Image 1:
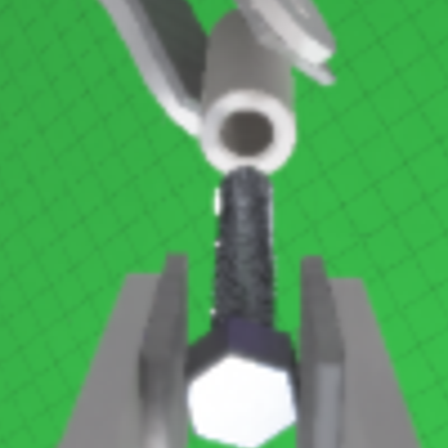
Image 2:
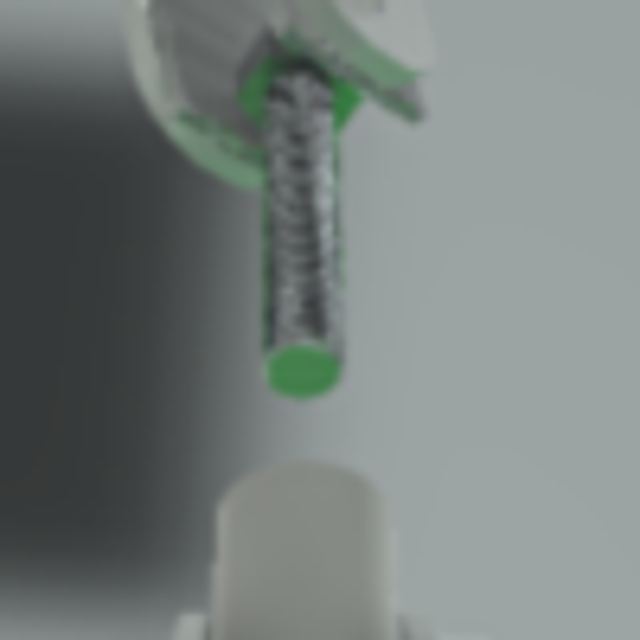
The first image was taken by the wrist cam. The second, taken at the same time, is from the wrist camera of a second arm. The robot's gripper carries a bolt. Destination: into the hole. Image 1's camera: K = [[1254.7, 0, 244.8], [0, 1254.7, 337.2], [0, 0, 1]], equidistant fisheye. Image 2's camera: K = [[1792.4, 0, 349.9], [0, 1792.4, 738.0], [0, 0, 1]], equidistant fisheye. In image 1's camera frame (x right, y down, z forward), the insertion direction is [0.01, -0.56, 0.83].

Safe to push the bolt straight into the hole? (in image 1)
Yes. It's lined up and straight, so slide it straight in.
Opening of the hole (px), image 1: (247, 135)
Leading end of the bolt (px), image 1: (246, 188)
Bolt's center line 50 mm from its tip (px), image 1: (241, 398)
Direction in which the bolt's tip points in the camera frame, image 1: [0.01, -0.56, 0.83]
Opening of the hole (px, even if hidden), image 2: (304, 516)
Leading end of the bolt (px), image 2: (302, 372)
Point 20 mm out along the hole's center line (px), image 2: (302, 357)
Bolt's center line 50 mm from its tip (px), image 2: (300, 68)
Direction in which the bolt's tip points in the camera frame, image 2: [0.02, 0.83, -0.56]
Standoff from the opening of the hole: 18.0 mm
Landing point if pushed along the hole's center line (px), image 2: (304, 516)
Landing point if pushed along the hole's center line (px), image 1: (247, 135)
